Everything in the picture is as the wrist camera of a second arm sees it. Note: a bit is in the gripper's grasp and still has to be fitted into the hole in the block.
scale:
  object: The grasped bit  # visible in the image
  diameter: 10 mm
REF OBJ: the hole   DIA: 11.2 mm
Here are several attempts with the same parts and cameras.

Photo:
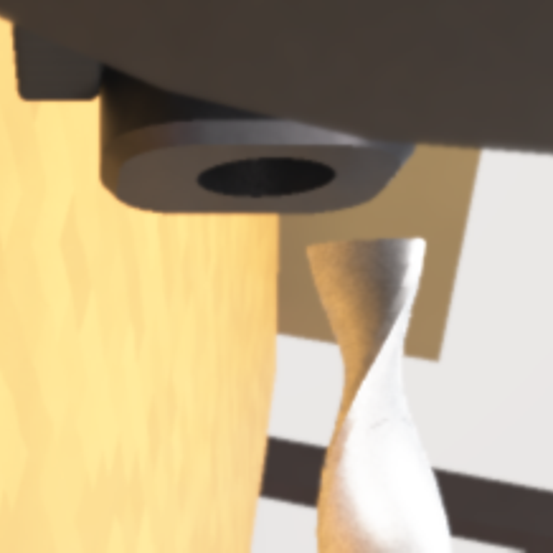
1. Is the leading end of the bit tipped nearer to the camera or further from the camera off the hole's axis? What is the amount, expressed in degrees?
3 degrees nearer

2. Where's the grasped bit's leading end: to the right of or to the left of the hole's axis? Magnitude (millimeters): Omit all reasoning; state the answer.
7.4 mm right

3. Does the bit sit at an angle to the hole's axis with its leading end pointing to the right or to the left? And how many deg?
2 degrees right

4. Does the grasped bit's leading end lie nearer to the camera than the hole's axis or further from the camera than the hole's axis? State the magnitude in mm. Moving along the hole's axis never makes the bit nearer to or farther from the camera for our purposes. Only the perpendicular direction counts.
7.5 mm further

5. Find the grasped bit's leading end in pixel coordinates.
x=363, y=245

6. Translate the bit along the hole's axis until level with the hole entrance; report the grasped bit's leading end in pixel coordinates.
x=358, y=198

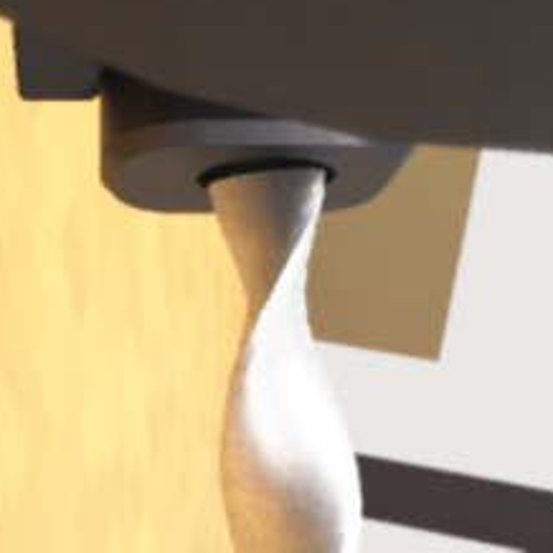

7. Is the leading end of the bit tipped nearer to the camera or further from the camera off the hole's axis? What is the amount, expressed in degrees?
0 degrees

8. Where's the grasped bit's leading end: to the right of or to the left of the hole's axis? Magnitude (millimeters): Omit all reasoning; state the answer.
0.0 mm

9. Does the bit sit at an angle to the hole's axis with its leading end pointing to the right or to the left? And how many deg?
0 degrees

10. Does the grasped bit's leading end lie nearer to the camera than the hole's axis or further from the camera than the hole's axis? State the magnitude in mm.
0.0 mm

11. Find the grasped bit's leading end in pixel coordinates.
x=265, y=180

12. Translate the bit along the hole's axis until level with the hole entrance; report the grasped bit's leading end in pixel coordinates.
x=265, y=178
